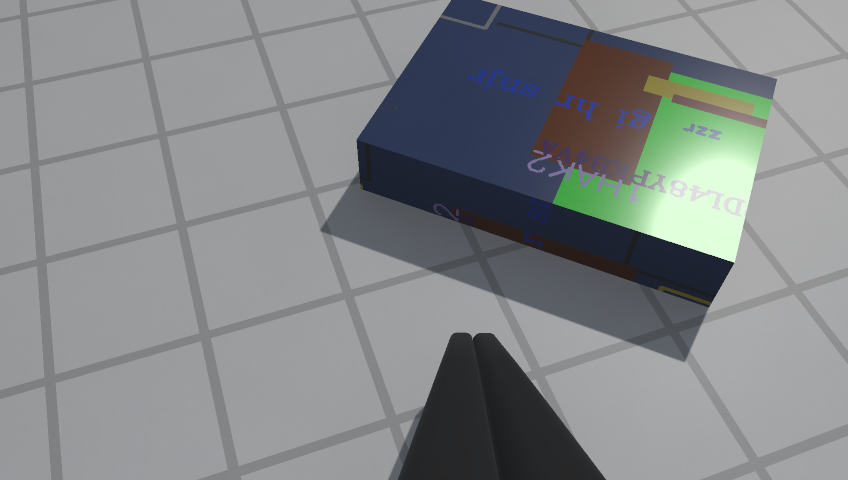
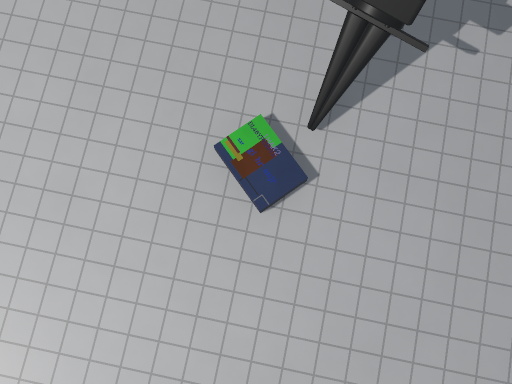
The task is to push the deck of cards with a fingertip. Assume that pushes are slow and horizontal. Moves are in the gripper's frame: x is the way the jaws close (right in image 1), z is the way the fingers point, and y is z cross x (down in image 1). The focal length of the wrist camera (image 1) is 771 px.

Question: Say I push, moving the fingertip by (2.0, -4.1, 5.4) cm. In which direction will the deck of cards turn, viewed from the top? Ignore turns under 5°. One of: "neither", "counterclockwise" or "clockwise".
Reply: clockwise
